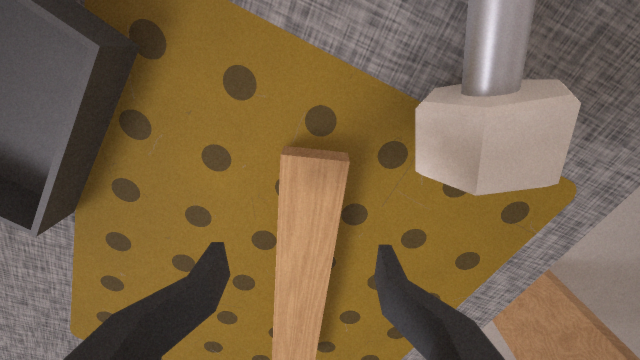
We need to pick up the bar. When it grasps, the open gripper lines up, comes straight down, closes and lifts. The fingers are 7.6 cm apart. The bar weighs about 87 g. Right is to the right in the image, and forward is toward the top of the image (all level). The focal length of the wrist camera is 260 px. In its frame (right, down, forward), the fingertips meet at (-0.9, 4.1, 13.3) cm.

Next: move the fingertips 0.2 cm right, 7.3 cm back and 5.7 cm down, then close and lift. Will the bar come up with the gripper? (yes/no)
yes
